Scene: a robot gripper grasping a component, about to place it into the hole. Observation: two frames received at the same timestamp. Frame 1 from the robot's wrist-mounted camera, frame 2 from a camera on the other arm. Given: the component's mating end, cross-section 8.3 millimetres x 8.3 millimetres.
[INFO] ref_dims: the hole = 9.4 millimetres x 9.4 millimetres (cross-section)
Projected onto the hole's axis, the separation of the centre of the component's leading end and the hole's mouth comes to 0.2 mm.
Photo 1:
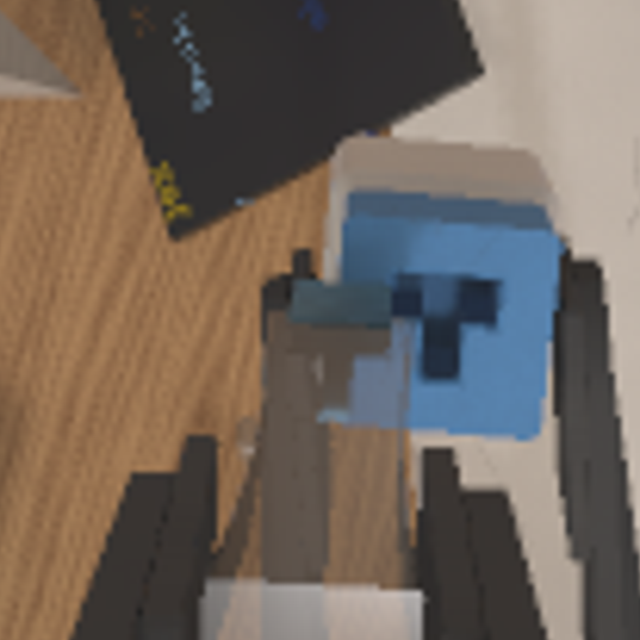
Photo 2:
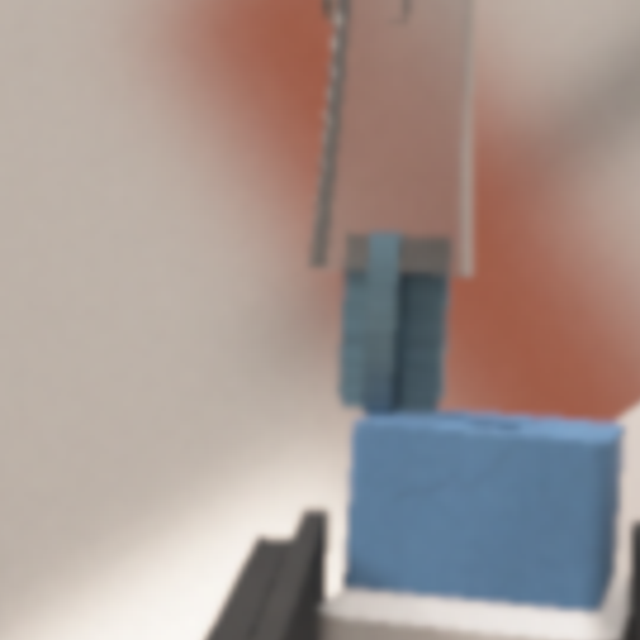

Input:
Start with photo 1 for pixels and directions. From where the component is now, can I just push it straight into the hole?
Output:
Not yet. Turn the component 2° clockwise, as seen from its back end. Move the component 8.9 mm right and 0.9 mm away from the camera. Then slide it straight in.
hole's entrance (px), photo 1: x=443, y=328
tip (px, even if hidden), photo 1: x=341, y=324
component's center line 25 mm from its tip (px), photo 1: x=333, y=412
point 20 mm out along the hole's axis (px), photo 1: x=453, y=397
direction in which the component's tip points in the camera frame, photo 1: [0.05, -0.18, 0.98]
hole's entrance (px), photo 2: x=496, y=423
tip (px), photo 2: x=384, y=412
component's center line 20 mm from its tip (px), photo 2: x=398, y=158
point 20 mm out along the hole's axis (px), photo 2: x=513, y=167
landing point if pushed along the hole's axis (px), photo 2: x=384, y=414
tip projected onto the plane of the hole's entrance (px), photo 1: x=341, y=323
